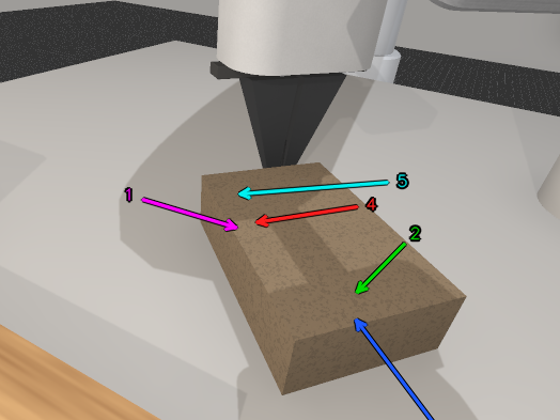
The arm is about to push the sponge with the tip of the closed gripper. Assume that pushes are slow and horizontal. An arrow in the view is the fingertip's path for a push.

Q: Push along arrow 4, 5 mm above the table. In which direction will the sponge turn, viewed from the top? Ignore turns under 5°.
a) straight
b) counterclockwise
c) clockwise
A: b

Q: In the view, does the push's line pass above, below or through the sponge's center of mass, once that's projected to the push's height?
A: Above it

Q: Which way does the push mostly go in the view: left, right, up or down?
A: left

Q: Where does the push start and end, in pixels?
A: From (356, 206) to (257, 222)
